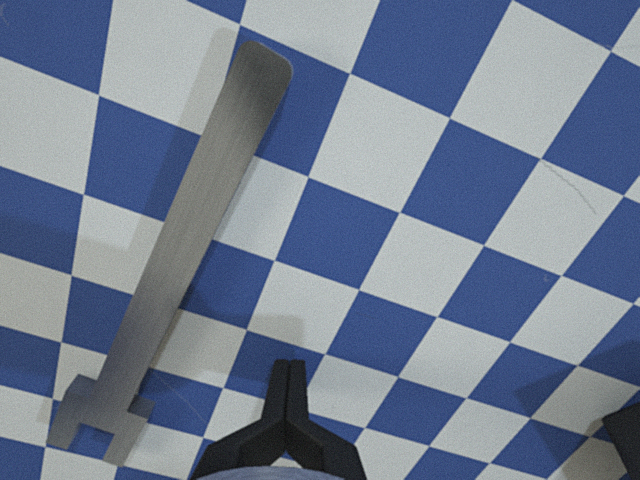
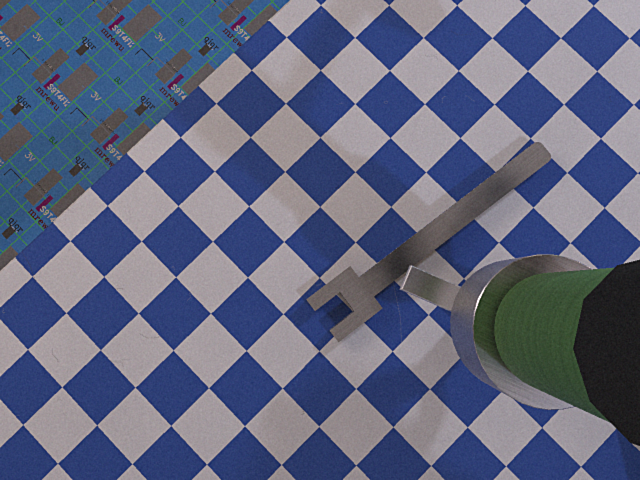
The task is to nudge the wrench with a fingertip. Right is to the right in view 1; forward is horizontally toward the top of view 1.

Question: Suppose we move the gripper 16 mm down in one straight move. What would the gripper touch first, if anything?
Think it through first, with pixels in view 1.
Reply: Path of the gripper's tip: [290, 377] to [292, 349]
Height above the table: 4 mm to -11 mm
After 6 mm, a finger hits the table at [289, 351].
Answer: The table

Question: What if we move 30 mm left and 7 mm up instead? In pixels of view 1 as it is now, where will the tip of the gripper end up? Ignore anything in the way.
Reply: [208, 391]

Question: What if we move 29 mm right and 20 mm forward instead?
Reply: [367, 336]
